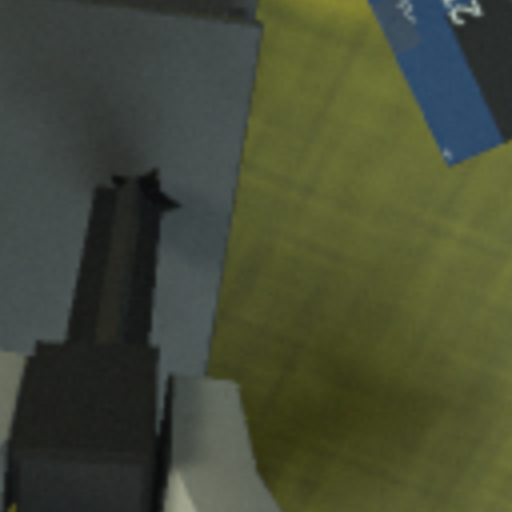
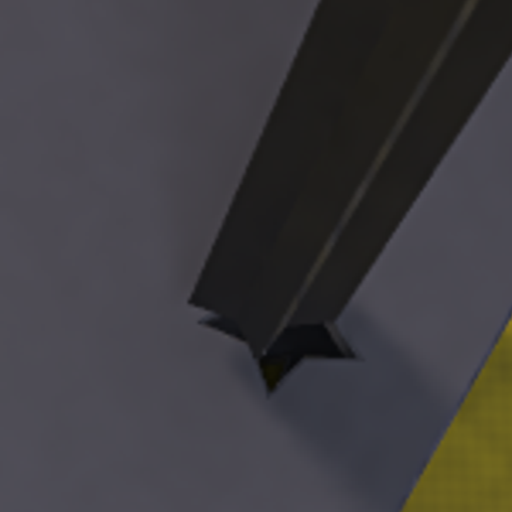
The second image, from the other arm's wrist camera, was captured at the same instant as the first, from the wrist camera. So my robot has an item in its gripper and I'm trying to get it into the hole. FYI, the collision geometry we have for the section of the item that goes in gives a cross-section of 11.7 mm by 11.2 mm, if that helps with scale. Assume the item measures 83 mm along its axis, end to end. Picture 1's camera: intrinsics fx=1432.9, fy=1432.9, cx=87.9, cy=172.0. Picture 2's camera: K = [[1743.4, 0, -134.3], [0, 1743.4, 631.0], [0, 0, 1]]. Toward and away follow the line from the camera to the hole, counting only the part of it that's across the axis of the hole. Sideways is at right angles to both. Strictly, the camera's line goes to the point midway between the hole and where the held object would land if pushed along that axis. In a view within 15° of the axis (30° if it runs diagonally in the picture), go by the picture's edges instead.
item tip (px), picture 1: (125, 206)
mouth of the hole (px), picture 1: (141, 200)
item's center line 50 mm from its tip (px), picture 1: (102, 361)
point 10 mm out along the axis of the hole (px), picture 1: (138, 226)
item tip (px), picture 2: (263, 290)
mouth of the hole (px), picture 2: (285, 316)
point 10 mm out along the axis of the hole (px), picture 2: (316, 263)
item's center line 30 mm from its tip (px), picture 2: (367, 95)
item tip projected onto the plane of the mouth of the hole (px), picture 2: (256, 302)
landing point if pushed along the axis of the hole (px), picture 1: (125, 200)
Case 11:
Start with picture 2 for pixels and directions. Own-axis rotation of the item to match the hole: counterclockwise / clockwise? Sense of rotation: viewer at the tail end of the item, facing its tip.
clockwise
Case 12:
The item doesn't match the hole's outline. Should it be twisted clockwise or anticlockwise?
clockwise
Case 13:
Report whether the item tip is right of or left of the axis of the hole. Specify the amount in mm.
left, 2.5 mm
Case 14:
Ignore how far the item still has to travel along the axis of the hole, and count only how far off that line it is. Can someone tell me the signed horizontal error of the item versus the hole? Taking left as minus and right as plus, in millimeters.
-2.5 mm
